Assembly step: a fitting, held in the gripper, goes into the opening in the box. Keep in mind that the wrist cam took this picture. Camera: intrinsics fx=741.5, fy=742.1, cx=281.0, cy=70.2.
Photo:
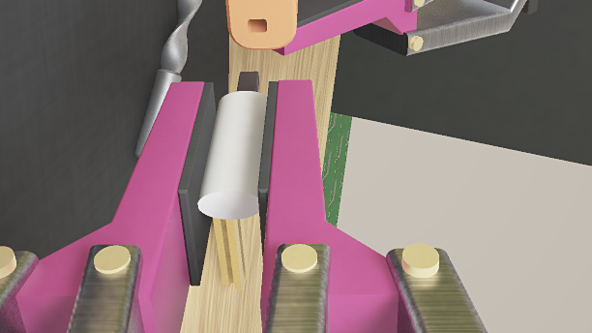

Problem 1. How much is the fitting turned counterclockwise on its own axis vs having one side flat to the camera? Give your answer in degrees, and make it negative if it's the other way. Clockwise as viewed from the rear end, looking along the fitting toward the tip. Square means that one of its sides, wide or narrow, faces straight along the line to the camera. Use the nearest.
11

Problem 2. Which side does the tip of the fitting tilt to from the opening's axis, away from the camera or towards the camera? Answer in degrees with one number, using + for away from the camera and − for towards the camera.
0

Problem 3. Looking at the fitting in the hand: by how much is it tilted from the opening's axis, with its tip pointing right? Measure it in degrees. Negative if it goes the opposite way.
0

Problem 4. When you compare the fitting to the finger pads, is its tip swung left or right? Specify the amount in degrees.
0 degrees
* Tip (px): (249, 77)
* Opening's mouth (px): (257, 25)
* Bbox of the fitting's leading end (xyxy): [239, 70, 259, 83]
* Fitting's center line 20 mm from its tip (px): (241, 130)
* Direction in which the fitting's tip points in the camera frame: [0.04, -0.49, 0.87]
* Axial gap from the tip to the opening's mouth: 25.0 mm
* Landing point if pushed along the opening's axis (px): (257, 25)
